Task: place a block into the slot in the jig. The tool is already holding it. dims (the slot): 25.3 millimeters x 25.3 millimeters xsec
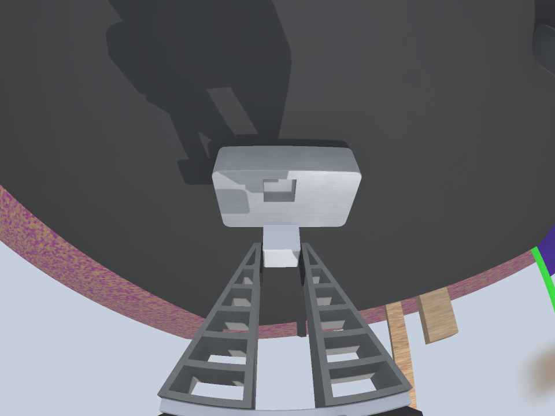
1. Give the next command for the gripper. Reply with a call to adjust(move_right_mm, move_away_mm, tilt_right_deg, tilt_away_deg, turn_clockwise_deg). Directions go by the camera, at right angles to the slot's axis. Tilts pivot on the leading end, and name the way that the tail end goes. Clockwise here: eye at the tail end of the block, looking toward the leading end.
adjust(-0.1, 0.4, 0, 0, 0)

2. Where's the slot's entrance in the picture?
[279, 191]

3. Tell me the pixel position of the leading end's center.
[280, 233]

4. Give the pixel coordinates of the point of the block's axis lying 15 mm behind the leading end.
[281, 252]

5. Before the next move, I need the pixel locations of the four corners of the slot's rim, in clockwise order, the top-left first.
[262, 179], [296, 179], [294, 202], [263, 202]

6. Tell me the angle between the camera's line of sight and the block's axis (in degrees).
55

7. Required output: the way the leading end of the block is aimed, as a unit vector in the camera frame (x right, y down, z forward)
[0.00, -0.76, 0.65]

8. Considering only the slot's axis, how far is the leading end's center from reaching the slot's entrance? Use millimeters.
40.5 mm

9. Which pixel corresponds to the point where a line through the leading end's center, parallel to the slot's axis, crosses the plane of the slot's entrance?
[279, 190]
